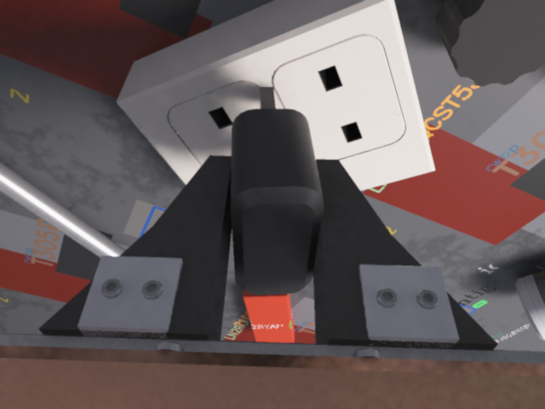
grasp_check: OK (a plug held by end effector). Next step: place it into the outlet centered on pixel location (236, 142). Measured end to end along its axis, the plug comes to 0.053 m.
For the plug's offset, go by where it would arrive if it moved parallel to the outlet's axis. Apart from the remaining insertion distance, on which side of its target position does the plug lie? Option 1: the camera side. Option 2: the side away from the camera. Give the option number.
1
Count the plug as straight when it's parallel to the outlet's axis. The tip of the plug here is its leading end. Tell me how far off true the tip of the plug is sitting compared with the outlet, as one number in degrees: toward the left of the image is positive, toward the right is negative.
5°
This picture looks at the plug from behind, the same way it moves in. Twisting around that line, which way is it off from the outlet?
Clockwise.
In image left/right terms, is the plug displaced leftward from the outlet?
No
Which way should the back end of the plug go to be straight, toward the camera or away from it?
Away from the camera, by 3°.
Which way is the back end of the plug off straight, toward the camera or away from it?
Toward the camera, by 3°.
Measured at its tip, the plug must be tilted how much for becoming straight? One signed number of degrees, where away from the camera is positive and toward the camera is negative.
-3°
